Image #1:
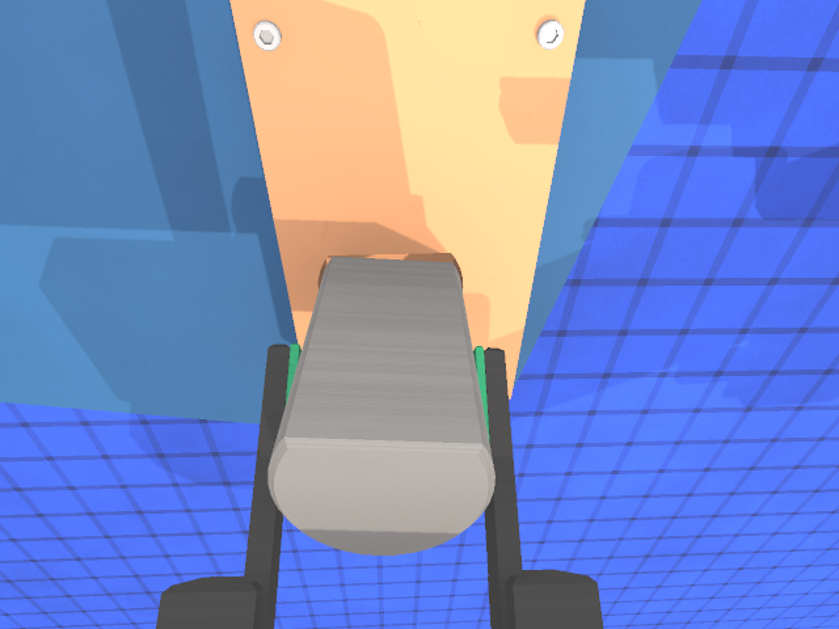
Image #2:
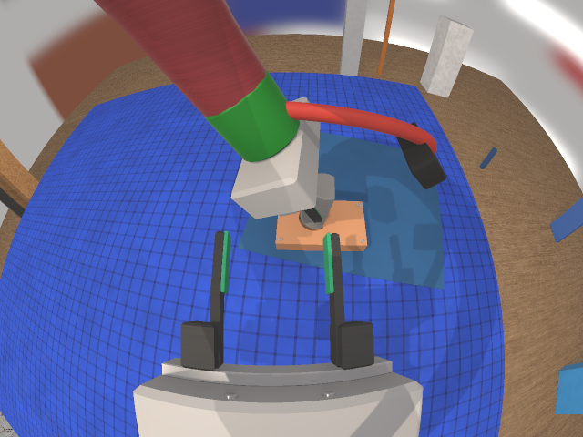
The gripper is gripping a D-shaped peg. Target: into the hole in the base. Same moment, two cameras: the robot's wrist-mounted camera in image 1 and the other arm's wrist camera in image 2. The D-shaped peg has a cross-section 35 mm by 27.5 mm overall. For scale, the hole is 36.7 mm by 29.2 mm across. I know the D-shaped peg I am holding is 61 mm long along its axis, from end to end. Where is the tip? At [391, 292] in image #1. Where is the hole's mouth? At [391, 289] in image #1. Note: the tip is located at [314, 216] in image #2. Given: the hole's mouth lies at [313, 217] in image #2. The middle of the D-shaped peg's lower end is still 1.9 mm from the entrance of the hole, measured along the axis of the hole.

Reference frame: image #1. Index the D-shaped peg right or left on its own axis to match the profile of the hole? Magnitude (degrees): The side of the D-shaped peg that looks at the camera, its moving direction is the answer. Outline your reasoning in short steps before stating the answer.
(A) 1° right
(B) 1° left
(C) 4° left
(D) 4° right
Across its tip, its midline runs from [326, 289] to [456, 296]
Matched to the hole, that would run from [326, 293] to [456, 292]
So it's rolled about 4° right
Answer: C
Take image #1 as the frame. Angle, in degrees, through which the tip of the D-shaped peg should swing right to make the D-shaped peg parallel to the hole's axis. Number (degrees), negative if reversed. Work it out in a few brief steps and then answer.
Tip at [391, 292]
50 mm back along its center line: [384, 441]
If it were straight, that would be at [395, 466]
The difference has a component of 10.0 px left
At about 5.76 px/mm, that's 10.0 / 5.76 = 1.7 mm
Its back end leans asin(1.7 / 50) = 2° that way, so its tip points right
Answer: -2
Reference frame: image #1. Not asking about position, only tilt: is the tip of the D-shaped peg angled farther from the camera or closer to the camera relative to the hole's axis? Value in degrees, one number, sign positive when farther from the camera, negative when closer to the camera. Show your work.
If it were straight, the D-shaped peg would be seen about 38° from end-on
It's seen about 30° from end-on
Its back end leans 38 - 30 = 8° closer to the camera, so its tip points farther from the camera
Answer: 8
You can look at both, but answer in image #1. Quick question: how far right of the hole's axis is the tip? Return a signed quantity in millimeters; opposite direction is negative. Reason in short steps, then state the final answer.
Tip at [391, 292], hole at [391, 289]
Gap along the axis ≈ 1.9 mm
Pushed straight in, it lands at [391, 288]
Its miss has a component of 0.5 px right
Scale that way ≈ 3.94 px/mm
Offset = 0.5 / 3.94 = 0.1 mm
Answer: 0.1
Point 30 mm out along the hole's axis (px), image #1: [392, 377]
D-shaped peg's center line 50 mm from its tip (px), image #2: [323, 191]
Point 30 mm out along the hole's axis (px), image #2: [315, 203]
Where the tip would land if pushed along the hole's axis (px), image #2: [314, 217]
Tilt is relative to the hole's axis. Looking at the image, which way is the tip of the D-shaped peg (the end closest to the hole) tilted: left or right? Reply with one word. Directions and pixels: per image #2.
left
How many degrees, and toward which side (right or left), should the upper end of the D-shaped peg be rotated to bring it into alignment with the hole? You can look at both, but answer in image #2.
8° to the left
